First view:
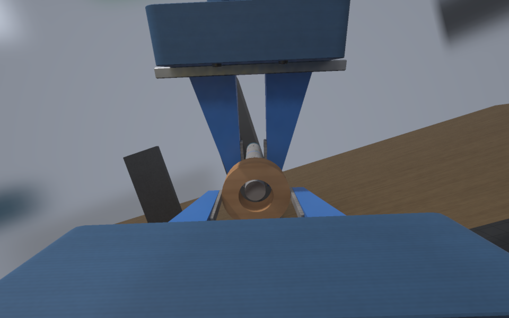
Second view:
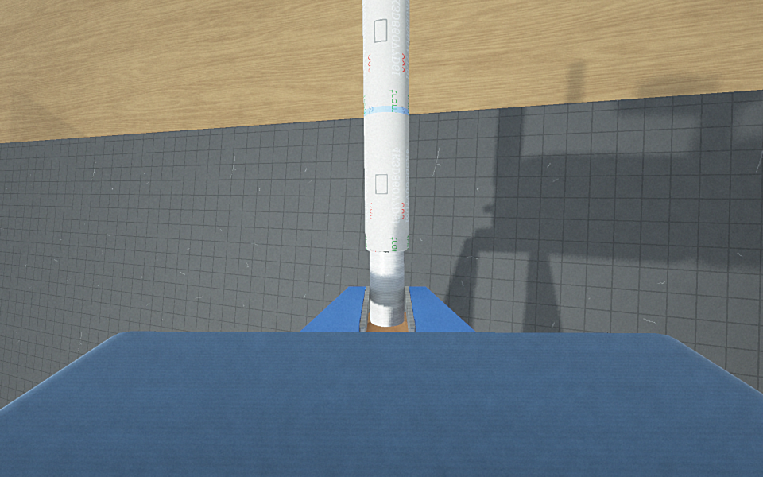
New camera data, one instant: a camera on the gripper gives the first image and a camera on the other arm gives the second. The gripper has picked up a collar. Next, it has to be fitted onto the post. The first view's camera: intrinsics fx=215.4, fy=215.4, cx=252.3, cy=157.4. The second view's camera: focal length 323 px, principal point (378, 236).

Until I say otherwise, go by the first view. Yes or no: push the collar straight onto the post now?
No. Shift the collar 3.5 mm further from the camera. Then guide it straight on.
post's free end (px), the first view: (255, 191)
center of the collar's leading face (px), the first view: (255, 187)
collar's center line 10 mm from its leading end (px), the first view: (255, 193)
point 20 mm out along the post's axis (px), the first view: (255, 204)
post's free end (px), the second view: (387, 320)
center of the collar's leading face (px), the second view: (388, 328)
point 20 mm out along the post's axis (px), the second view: (387, 363)
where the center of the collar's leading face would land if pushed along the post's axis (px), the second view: (388, 323)
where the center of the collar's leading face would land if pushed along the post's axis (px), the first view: (255, 186)
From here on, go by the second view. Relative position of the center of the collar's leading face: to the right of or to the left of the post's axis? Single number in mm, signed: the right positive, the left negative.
0.4
